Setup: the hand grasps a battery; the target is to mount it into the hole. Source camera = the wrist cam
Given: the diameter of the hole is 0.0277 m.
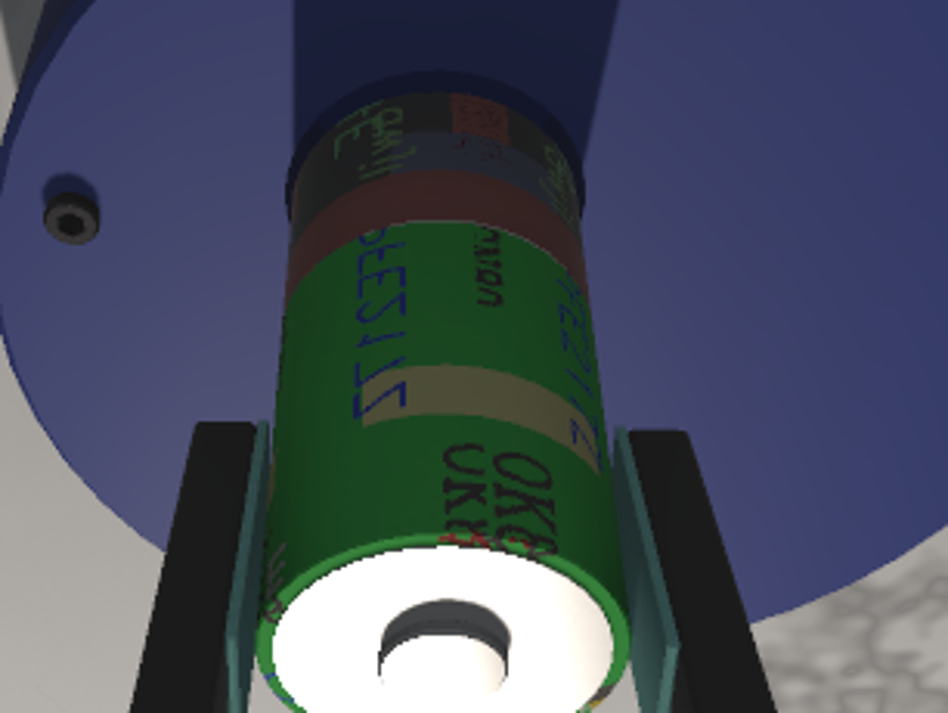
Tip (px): (434, 211)
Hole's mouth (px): (435, 200)
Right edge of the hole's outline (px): (585, 197)
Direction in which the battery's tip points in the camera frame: [0.01, -0.73, 0.69]
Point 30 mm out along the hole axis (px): (438, 434)
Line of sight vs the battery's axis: 37.4 degrees
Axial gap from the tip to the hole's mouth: 1.5 mm
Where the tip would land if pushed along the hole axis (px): (434, 201)
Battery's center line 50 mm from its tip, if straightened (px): (441, 658)

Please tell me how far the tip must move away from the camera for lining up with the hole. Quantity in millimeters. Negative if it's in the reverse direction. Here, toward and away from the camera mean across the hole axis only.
-0.1

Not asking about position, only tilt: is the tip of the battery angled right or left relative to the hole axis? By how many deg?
Left, 0.1 degrees
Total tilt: 0.3 degrees
